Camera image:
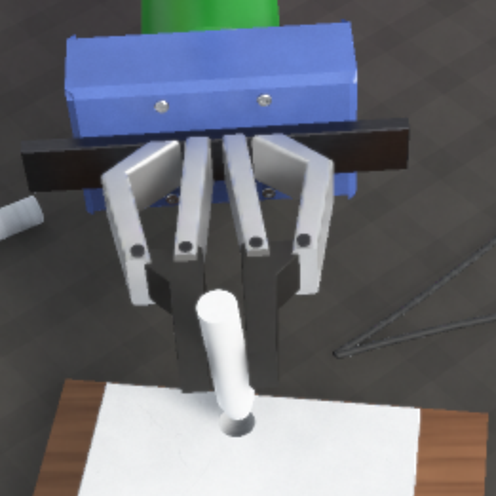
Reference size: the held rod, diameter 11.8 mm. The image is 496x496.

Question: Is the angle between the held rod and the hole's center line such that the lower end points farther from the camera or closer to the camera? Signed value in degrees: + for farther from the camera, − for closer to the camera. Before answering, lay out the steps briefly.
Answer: If it were straight, the held rod would be seen about 38° from end-on
It's seen about 33° from end-on
Its tail end leans 38 - 33 = 5° closer to the camera, so its lower end points farther from the camera
So: +5

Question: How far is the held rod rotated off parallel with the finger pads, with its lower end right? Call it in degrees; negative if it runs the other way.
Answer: +4

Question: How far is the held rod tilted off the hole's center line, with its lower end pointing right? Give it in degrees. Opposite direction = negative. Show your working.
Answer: Lower end at (238, 409)
50 mm back along its center line: (219, 317)
If it were straight, that would be at (229, 304)
The difference has a component of 11.0 px left
At about 3.42 px/mm, that's 11.0 / 3.42 = 3.2 mm
Its tail end leans asin(3.2 / 50) = 4° that way, so its lower end points right
So: +4

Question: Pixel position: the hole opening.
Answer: (236, 422)

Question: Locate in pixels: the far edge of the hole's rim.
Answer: (235, 407)

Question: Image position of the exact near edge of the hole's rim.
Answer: (238, 437)

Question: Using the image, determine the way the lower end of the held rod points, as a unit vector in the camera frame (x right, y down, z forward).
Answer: [0.07, 0.55, 0.83]

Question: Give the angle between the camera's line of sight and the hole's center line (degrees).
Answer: 37

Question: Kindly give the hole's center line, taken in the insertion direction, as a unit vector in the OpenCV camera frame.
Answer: [0.02, 0.63, 0.78]

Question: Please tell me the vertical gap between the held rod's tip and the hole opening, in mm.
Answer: 6.9

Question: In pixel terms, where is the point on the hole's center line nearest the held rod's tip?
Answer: (235, 409)

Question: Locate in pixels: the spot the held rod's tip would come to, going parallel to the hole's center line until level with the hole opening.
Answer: (239, 422)

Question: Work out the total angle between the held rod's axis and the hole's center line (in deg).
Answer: 6
